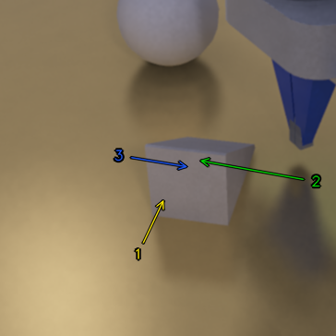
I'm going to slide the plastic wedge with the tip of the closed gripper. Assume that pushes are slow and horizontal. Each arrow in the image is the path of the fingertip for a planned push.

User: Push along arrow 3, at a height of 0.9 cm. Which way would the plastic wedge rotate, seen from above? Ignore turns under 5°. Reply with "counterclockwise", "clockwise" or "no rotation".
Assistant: clockwise
